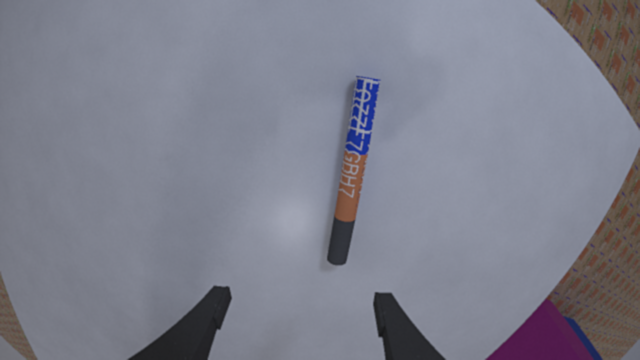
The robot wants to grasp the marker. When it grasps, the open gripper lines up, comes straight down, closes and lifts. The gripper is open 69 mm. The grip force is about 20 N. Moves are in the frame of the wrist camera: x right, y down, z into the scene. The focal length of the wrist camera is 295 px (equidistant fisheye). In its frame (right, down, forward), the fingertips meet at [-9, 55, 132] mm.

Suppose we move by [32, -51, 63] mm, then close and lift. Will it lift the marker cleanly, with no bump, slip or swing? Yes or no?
No
